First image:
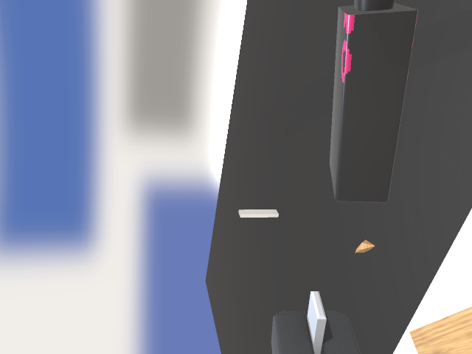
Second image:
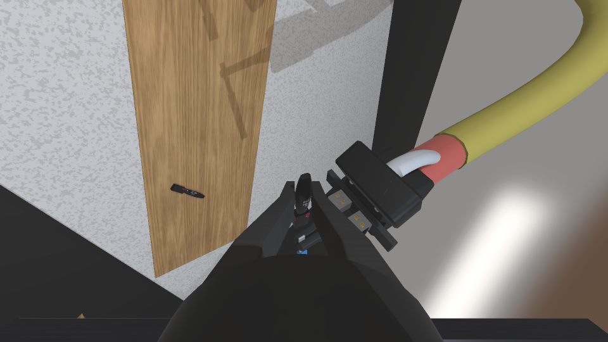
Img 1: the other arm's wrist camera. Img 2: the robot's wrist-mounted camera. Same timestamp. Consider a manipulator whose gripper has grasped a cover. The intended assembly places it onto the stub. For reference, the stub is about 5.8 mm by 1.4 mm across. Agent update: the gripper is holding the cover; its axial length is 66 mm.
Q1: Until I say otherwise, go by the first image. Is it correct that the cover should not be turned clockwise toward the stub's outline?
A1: Yes
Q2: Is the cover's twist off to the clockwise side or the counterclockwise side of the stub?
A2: clockwise
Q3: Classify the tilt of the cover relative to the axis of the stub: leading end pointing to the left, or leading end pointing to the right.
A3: Right
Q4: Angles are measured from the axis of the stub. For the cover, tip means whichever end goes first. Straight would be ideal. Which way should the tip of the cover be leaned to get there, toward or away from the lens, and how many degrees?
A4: Toward the lens, 3°
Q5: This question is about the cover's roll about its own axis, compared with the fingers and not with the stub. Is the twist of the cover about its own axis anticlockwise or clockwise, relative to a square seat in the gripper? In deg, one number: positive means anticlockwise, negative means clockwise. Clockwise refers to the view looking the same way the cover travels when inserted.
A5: 23
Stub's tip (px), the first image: [318, 303]
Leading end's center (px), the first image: [355, 181]
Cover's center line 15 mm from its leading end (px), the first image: [367, 67]
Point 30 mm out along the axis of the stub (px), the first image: [345, 133]
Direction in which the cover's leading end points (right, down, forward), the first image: [0.08, 0.87, 0.49]
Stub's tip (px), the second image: [301, 237]
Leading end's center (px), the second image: [299, 222]
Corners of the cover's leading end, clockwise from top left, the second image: [291, 221], [304, 216], [307, 223], [294, 229]
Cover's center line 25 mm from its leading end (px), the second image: [301, 208]
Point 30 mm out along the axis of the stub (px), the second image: [301, 221]
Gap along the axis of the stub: 23.1 mm
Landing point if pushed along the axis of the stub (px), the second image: [300, 234]
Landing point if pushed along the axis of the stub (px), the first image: [333, 303]
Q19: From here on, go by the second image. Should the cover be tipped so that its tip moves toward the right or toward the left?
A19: Its tip should move toward the right.
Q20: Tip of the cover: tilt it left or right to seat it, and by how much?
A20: Right by 3°
